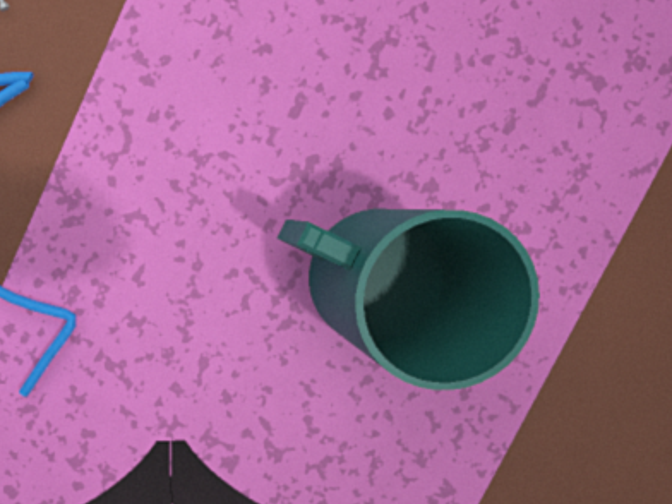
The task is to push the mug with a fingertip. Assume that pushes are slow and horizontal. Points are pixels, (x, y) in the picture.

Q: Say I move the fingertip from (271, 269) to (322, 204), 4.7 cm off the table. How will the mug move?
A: It slides, and turns clockwise by about 30° (seen from above).
